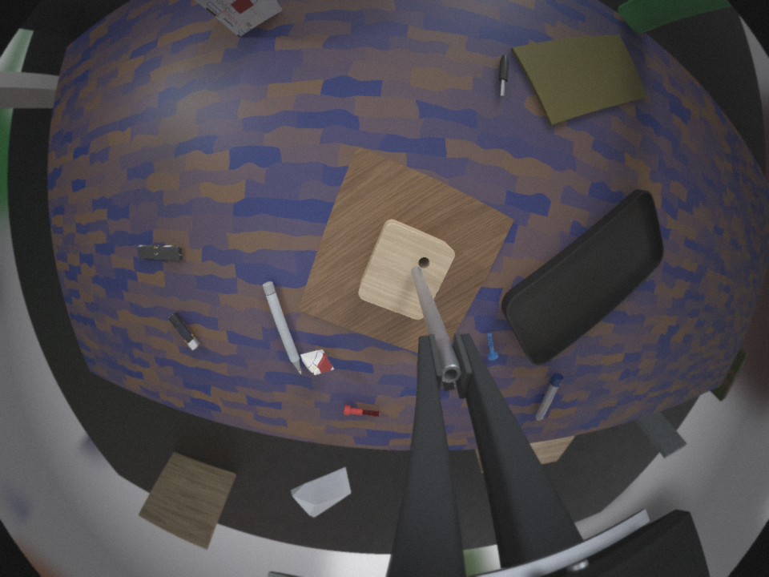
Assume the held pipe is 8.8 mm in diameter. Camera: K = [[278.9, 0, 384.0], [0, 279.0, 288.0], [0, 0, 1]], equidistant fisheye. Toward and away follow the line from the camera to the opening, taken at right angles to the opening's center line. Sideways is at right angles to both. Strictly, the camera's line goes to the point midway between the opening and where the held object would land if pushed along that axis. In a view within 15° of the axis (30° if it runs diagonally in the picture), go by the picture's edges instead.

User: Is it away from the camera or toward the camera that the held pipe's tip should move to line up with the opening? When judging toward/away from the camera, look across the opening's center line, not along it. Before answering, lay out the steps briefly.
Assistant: Tip at x=416, y=271, opening at x=424, y=262
Gap along the axis ≈ 3.5 mm
Pushed straight in, it lands at x=415, y=270
Its miss has a component of 3.6 px away from the camera
Scale that way ≈ 1.16 px/mm
Offset = 3.6 / 1.16 = 3.1 mm
Answer: Toward
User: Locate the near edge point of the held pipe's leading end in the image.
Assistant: x=414, y=266
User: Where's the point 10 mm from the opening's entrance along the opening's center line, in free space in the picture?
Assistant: x=425, y=266
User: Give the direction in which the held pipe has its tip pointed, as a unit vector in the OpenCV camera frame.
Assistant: [0.00, -0.36, 0.93]
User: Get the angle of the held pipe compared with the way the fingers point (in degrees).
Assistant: 10
